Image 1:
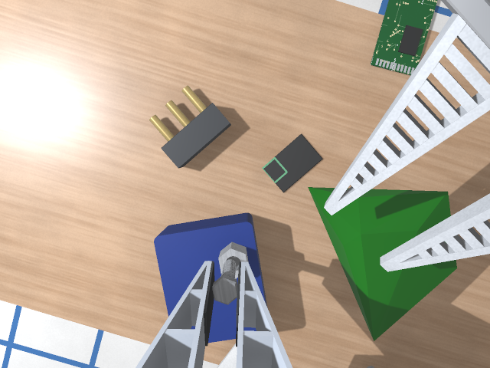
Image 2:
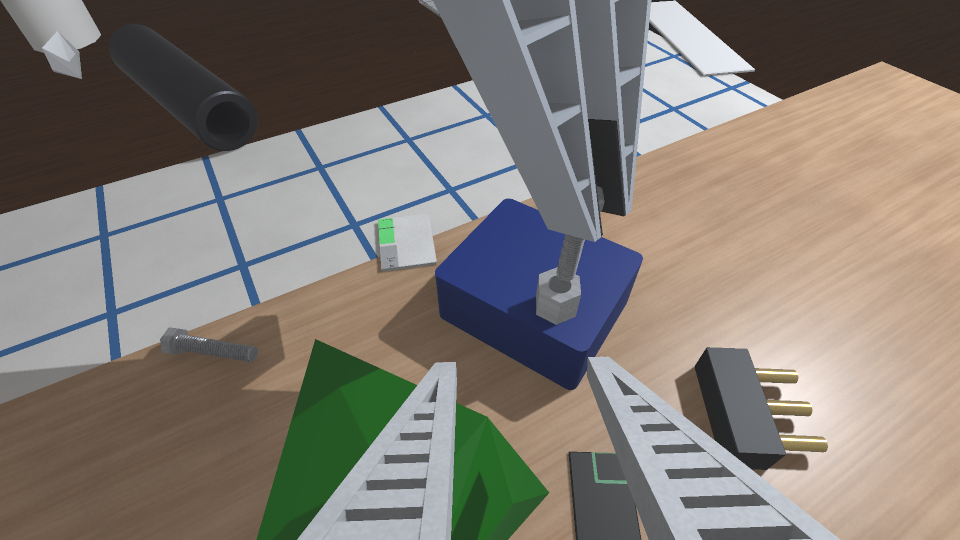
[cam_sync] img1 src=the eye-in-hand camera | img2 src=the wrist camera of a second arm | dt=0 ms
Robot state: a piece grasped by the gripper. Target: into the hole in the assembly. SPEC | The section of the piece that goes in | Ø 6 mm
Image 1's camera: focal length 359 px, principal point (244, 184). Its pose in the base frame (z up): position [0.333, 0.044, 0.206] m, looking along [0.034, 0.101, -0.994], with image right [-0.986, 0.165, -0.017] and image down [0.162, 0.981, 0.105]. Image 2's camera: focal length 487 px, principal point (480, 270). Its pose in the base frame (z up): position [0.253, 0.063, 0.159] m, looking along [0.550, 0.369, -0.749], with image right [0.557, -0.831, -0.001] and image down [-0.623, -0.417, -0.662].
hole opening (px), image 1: (233, 263)
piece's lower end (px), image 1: (230, 265)
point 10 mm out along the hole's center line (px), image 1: (232, 270)
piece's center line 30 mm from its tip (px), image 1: (225, 287)
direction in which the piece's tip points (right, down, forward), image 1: [0.01, -0.07, 1.00]
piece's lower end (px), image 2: (565, 274)
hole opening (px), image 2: (559, 284)
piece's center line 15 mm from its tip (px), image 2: (573, 242)
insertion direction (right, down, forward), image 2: [0.00, 0.66, 0.75]
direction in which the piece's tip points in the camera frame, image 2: [-0.02, 0.64, 0.77]
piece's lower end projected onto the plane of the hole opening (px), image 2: (563, 283)
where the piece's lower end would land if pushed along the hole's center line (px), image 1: (230, 262)

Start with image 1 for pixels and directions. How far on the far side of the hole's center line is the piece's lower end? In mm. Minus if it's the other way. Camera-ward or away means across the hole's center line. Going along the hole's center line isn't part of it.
-0.5

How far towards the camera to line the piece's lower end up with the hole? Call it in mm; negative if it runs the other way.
-0.5

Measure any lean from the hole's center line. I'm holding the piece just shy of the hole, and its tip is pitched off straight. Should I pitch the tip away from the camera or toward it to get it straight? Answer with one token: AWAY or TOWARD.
TOWARD

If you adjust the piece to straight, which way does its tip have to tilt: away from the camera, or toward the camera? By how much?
Toward the camera, 2 degrees

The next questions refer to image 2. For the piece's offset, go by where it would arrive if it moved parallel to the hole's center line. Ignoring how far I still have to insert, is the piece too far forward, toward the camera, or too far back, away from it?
It's too far back.

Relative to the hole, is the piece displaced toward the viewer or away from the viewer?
Away from the viewer
